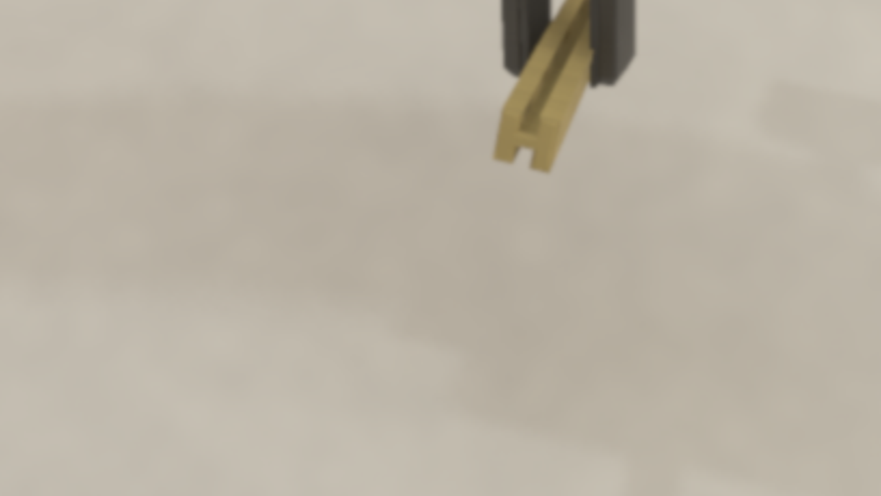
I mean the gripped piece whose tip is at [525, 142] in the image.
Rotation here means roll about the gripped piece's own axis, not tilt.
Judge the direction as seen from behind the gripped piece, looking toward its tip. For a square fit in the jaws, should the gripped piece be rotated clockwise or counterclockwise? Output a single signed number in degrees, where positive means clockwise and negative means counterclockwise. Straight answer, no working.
12.3

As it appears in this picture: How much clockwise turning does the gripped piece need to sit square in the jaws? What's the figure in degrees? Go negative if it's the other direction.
-12.3

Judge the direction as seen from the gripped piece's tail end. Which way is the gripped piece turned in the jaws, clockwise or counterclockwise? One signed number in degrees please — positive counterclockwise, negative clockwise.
12.3
